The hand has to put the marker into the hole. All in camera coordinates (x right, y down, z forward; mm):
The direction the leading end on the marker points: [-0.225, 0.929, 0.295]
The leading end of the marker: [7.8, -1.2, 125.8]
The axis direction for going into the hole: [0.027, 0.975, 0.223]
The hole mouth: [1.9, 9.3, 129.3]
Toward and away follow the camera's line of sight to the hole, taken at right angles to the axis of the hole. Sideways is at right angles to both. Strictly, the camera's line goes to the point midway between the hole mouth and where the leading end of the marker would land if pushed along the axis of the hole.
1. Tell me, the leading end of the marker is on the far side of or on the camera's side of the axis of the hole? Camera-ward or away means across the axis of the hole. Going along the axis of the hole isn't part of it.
camera's side
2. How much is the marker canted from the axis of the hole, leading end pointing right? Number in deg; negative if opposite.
-14.7
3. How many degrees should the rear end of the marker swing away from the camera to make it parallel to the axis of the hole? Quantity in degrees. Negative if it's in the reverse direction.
4.3
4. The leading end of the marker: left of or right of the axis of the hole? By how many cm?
0.62 cm right
